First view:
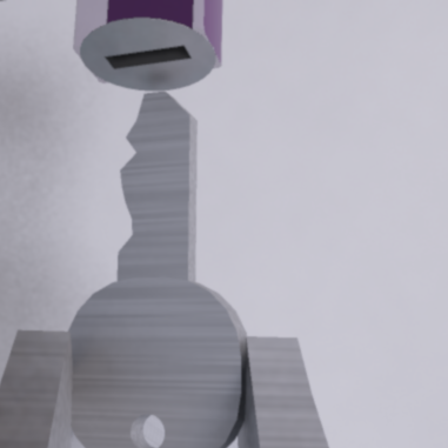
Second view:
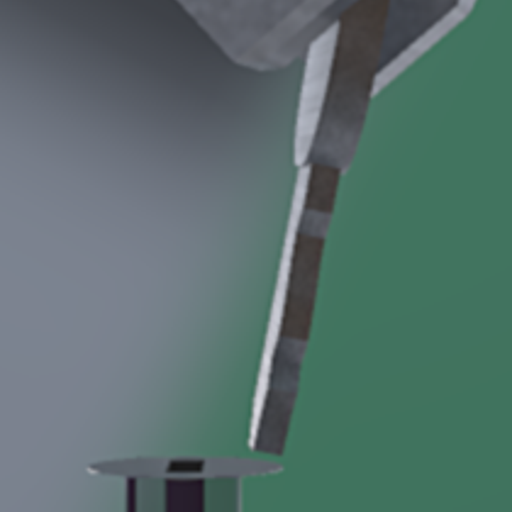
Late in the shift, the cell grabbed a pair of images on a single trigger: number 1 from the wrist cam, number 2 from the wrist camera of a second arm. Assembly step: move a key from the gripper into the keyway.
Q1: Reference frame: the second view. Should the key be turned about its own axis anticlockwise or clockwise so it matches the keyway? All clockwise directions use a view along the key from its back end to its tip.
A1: Clockwise
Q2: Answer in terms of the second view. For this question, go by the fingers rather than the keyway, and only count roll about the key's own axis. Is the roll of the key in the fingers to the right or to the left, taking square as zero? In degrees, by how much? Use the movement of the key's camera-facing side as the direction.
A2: Right, 23.2°
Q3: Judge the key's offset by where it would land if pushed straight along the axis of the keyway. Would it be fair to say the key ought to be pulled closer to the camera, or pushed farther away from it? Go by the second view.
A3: pushed
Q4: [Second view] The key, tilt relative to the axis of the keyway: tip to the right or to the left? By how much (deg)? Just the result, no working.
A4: Left, 11.4°
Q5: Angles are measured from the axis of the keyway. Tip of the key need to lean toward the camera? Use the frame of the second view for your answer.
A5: Yes
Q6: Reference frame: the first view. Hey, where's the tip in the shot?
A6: (158, 95)
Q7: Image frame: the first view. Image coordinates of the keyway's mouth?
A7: (148, 57)
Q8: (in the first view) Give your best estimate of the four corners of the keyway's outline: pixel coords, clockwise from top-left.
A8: (104, 56), (184, 44), (191, 58), (113, 69)
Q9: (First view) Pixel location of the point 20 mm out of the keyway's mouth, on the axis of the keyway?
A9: (139, 233)
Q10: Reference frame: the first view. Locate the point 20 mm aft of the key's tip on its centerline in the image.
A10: (156, 271)
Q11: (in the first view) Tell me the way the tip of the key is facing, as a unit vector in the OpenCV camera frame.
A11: [0.01, -1.00, 0.09]
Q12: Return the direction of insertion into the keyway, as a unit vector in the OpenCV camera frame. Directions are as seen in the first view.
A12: [0.03, -0.96, 0.29]
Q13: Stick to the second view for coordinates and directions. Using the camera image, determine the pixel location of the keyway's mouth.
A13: (185, 467)
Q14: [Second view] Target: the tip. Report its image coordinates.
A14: (266, 450)
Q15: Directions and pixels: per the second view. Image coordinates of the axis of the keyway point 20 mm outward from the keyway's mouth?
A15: (187, 193)
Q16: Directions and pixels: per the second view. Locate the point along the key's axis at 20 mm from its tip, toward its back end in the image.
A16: (317, 181)
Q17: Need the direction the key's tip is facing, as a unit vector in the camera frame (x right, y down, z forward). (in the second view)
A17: [-0.20, 0.96, -0.18]
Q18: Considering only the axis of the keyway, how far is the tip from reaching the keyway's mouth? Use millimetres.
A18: 1 mm
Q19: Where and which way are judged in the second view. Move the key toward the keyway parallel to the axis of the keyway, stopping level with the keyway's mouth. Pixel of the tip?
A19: (266, 468)
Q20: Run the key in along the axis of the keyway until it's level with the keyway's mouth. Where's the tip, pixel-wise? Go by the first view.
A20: (159, 85)
